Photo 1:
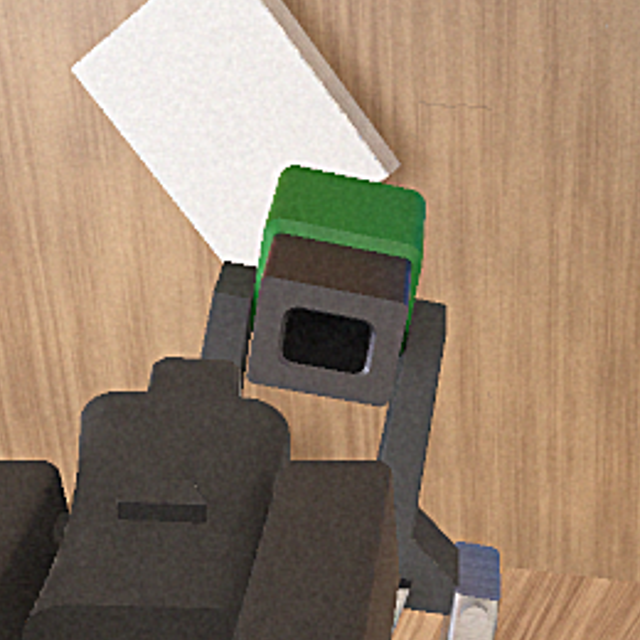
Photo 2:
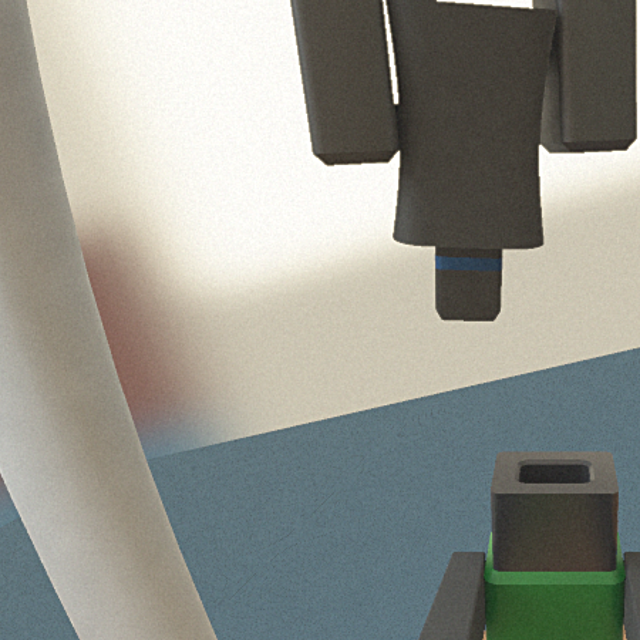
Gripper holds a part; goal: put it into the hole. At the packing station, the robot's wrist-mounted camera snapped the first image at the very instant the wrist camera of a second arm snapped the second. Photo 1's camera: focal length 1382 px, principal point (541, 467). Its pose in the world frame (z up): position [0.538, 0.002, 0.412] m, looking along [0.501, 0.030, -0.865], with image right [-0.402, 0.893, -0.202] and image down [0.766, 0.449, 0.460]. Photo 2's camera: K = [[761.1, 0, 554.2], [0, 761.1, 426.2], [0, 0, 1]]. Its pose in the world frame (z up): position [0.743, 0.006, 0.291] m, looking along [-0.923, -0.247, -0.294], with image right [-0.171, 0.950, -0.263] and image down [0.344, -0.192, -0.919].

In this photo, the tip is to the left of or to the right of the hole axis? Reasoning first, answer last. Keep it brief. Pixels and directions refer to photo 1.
Tip at (199, 378), hole at (326, 343)
Gap along the axis ≈ 24.5 mm
Pushed straight in, it lands at (229, 283)
Its miss has a component of 108.5 px to the left
Scale that way ≈ 7.63 px/mm
Offset = 108.5 / 7.63 = 14.2 mm
Final answer: left

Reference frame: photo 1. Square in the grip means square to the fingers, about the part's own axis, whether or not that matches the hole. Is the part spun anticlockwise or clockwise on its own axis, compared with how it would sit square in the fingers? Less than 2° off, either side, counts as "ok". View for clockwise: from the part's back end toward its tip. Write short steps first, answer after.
Across its tip, its midline runs from (162, 376) to (236, 380)
Square in the fingers, that would run from (162, 380) to (235, 376)
So it's rolled about 7° clockwise
Final answer: clockwise

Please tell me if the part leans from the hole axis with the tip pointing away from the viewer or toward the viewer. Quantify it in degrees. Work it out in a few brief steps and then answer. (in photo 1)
Tip at (199, 378)
30 mm back along its center line: (167, 561)
If it were straight, that would be at (150, 532)
The difference has a component of 26.9 px away from the viewer
At about 7.79 px/mm, that's 26.9 / 7.79 = 3.5 mm
Its back end leans asin(3.5 / 30) = 7° that way, so its tip points toward the viewer
Final answer: toward, 7°

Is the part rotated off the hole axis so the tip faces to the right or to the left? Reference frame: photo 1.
left

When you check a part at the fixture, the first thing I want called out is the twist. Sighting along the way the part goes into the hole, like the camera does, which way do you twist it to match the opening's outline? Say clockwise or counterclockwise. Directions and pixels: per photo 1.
clockwise

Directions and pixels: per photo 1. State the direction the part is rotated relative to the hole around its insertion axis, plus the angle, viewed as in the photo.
counterclockwise, 7°

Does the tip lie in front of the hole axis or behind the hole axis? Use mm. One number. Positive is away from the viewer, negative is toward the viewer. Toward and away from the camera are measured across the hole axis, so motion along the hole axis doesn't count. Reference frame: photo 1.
-5.2
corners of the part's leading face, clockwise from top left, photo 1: (161, 356), (235, 360), (236, 399), (163, 396)
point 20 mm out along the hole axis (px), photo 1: (312, 422)
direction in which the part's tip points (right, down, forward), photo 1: [-0.08, -0.67, 0.74]
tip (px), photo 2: (467, 314)
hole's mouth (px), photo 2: (554, 471)
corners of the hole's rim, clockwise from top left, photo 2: (520, 461), (588, 461), (591, 482), (518, 482)
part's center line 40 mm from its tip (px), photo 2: (471, 32)
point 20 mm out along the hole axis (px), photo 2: (554, 351)
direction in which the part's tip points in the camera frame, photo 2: [-0.06, 0.89, 0.46]
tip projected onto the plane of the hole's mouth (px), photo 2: (473, 456)
